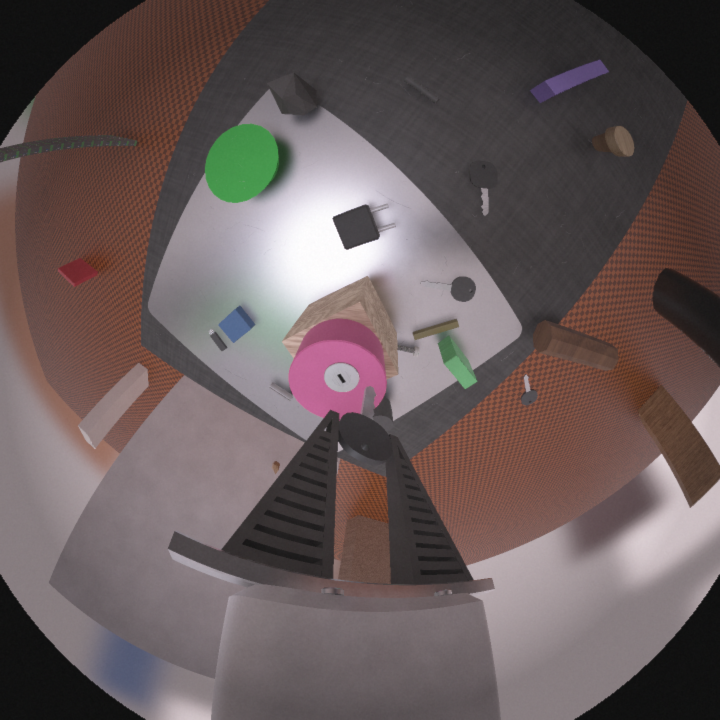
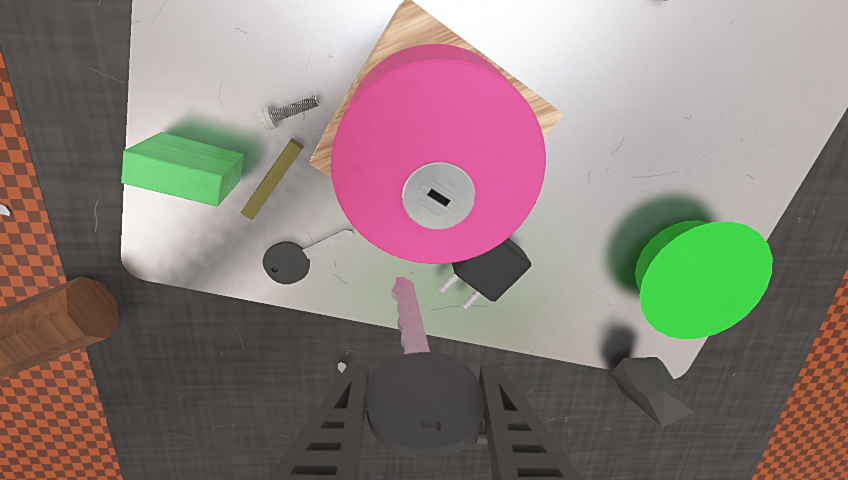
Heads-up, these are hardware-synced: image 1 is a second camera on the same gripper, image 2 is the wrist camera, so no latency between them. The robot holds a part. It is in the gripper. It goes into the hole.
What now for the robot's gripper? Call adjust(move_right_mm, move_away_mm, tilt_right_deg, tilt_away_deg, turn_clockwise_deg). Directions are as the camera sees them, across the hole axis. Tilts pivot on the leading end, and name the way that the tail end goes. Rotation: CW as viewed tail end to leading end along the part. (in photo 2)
adjust(13.6, -16.6, -8, -5, 33)
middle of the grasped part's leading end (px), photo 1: [371, 388]
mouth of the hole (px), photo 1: [341, 378]
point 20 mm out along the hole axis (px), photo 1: [338, 397]
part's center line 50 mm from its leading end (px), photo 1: [363, 445]
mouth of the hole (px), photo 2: [438, 197]
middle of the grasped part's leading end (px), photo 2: [399, 279]
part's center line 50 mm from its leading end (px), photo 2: [428, 418]
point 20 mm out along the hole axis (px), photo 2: [442, 225]
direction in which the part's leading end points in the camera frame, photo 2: [-0.16, -0.55, 0.82]
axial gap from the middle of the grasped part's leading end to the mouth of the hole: 23 mm
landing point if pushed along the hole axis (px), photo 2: [400, 243]
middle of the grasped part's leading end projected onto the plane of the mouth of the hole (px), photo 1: [370, 367]
